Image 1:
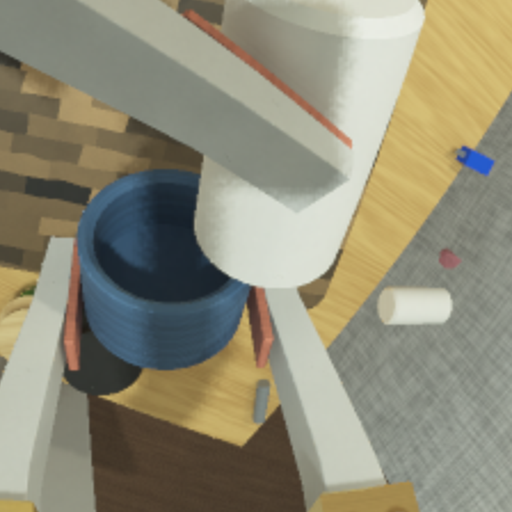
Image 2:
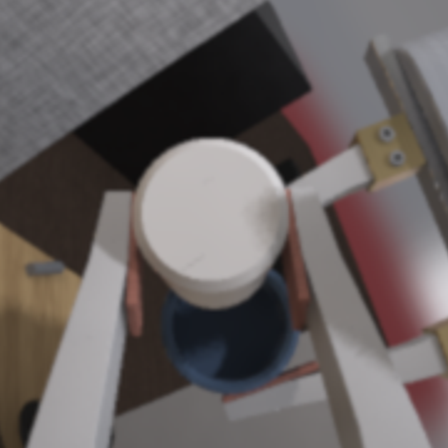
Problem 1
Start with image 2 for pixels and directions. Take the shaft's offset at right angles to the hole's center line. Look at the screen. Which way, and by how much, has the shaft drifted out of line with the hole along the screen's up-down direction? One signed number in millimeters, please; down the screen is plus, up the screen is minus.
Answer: -19.2 mm
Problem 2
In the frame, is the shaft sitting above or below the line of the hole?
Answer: Above
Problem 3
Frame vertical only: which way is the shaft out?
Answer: Toward the top
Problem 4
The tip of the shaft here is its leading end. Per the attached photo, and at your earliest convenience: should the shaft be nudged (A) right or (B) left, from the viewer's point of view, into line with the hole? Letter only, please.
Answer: A
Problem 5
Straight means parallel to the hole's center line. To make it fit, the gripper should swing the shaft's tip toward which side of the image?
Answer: Left
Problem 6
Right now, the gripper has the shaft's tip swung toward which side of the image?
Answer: Right
